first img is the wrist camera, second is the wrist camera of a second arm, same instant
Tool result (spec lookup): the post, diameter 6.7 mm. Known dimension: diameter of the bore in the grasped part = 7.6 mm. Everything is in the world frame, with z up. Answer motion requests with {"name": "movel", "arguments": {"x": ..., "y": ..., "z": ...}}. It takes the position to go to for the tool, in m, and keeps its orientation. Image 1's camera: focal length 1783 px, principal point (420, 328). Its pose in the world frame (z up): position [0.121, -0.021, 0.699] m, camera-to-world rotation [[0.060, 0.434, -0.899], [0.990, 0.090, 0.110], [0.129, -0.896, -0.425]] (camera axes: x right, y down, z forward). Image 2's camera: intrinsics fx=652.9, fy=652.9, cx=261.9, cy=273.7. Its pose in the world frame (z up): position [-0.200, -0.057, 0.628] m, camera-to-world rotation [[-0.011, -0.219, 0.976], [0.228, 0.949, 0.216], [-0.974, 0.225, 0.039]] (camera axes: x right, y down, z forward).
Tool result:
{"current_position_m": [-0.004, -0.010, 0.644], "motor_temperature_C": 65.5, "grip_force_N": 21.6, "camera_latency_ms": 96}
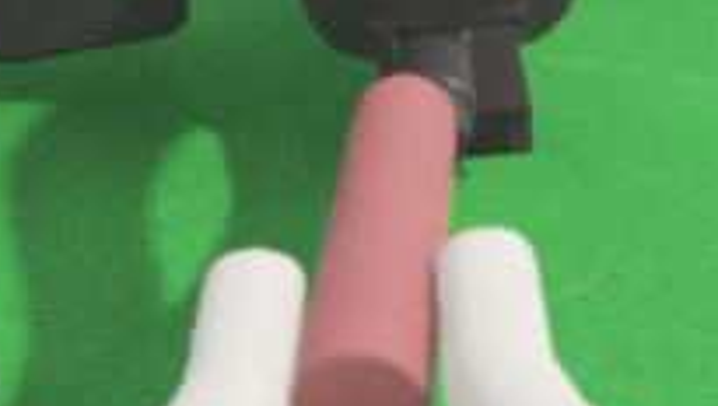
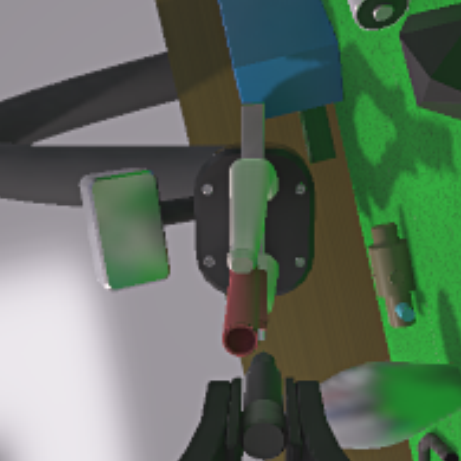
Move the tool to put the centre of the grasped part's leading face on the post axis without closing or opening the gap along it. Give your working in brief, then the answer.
Now at [-0.004, -0.010, 0.644]
Move by [0.000, 0.004, -0.005]
x: -0.004 + 0.000 = -0.004
y: -0.010 + 0.004 = -0.006
z: 0.644 - 0.005 = 0.639
Final answer: {"name": "movel", "arguments": {"x": -0.004, "y": -0.006, "z": 0.639}}
